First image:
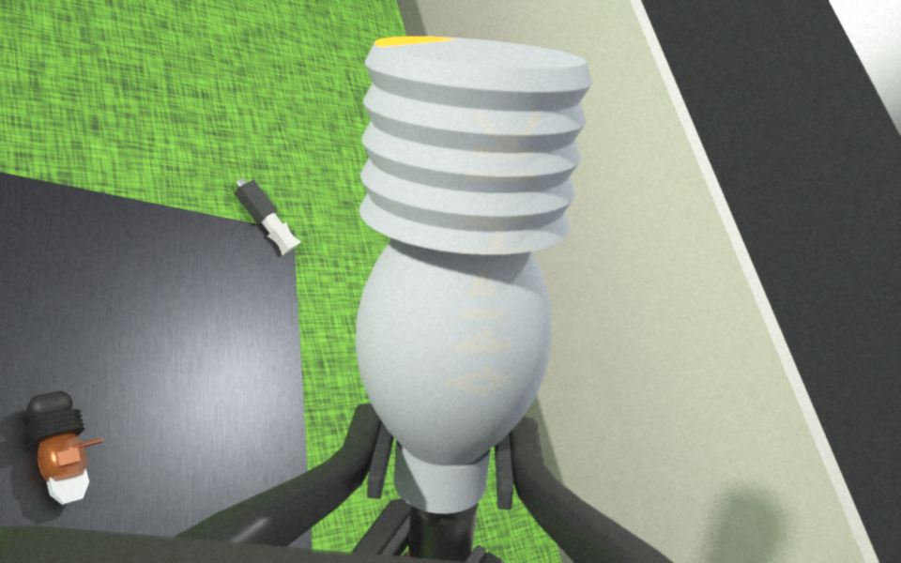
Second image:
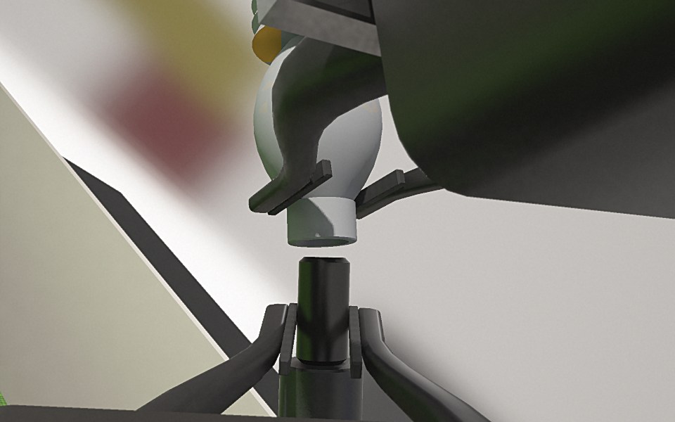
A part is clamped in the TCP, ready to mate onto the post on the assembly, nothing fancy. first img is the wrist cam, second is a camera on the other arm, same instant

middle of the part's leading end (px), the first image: (439, 483)
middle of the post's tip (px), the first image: (445, 493)
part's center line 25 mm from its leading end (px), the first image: (450, 369)
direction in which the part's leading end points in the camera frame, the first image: [-0.08, 0.91, 0.40]
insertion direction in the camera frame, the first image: [-0.07, 0.85, 0.52]
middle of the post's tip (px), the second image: (324, 257)
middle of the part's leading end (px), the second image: (322, 242)
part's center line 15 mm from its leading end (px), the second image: (320, 185)
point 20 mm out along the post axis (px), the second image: (326, 179)
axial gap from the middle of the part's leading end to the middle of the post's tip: 3.6 mm
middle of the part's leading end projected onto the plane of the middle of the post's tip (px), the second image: (322, 257)
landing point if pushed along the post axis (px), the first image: (438, 496)
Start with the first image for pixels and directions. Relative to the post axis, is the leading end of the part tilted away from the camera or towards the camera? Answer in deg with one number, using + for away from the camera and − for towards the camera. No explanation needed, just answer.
-7.7
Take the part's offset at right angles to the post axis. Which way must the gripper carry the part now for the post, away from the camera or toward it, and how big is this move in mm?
Away from the camera, 0.8 mm.
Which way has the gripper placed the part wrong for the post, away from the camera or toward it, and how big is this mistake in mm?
Toward the camera, 0.8 mm.
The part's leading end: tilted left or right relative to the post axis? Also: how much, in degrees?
0.4 deg left
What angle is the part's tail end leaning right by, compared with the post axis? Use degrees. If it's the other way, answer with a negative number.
0.4
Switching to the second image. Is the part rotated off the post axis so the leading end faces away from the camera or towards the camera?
towards
